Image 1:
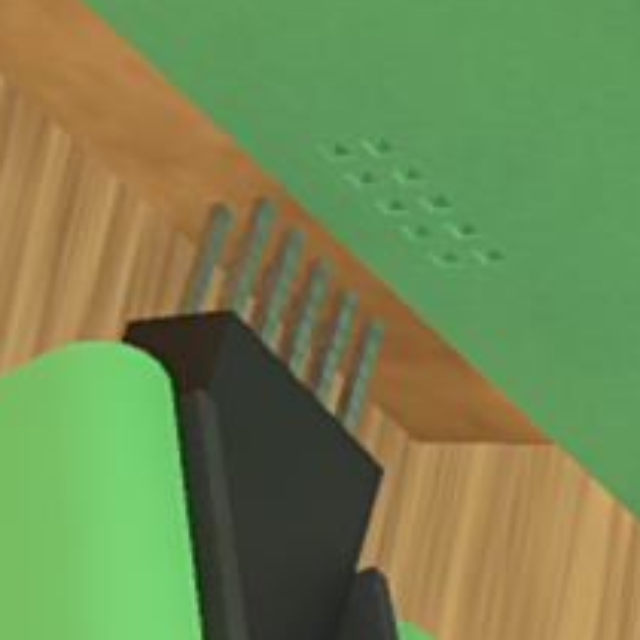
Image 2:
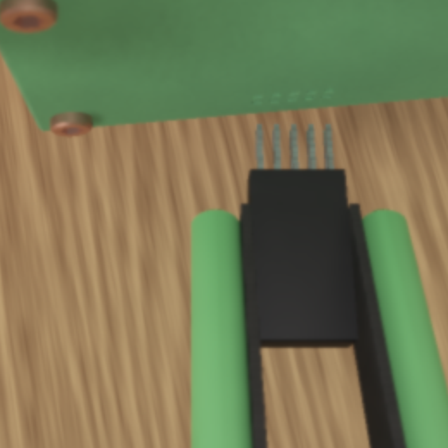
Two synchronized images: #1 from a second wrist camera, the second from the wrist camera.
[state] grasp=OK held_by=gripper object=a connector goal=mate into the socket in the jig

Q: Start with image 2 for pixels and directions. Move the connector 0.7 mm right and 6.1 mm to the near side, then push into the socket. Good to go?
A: Not yet. Swing the connector's tail end 4.6° right and 4.7° to the far side, pivoting on its tip. Then make that move, and guide it straight in.
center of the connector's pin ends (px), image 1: (298, 265)
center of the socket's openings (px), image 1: (413, 205)
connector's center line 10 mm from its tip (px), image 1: (244, 438)
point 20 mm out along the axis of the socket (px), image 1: (304, 590)
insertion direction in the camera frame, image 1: [0.33, -0.85, 0.41]
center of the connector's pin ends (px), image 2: (292, 127)
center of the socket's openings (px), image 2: (292, 96)
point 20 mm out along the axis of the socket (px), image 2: (312, 234)
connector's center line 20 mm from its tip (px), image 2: (299, 260)
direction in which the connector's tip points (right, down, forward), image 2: [0.00, -0.92, 0.40]
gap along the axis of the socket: 2.8 mm
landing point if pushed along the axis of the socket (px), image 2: (290, 110)
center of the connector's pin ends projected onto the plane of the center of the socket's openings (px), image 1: (313, 216)
